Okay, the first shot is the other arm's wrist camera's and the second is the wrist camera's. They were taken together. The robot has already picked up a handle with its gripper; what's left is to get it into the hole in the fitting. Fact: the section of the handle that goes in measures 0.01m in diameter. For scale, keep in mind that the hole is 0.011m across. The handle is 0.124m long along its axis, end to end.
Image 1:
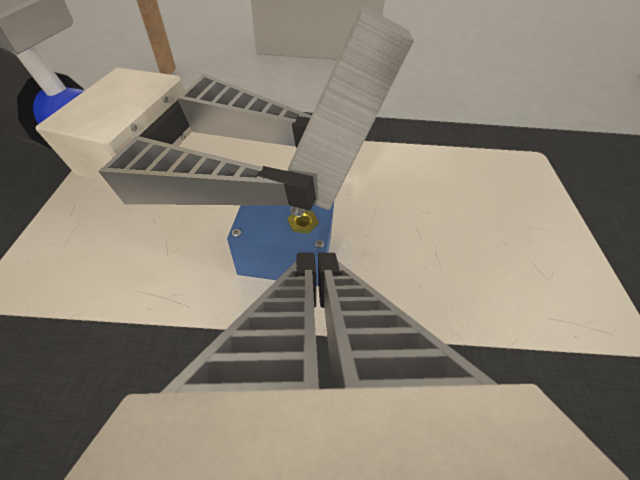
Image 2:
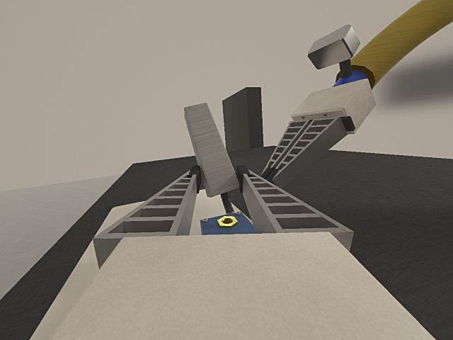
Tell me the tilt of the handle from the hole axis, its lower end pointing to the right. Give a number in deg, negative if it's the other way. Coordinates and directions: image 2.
15

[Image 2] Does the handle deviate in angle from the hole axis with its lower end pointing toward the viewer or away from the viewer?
toward

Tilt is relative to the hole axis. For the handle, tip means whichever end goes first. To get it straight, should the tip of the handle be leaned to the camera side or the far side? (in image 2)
Lean it 16° to the far side.

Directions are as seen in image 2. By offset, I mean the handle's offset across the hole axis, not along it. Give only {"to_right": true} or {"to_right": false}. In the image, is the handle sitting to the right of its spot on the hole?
{"to_right": true}

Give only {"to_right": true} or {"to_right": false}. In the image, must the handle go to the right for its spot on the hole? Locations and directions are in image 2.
{"to_right": false}

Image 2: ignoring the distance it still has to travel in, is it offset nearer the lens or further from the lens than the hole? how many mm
nearer the lens, 3.0 mm

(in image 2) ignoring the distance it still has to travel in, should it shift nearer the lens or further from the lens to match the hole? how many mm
further from the lens, 3.0 mm
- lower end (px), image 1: (296, 212)
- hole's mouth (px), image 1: (303, 220)
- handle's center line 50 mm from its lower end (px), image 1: (324, 153)
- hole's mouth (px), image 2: (227, 220)
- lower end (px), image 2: (230, 212)
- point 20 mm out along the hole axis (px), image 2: (226, 204)
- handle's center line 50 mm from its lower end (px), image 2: (215, 169)
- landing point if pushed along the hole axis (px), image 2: (231, 222)
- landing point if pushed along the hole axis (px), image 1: (297, 222)

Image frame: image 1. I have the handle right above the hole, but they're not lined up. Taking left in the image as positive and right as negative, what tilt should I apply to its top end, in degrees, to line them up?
21°

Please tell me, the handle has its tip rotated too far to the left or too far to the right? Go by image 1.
Too far to the left.
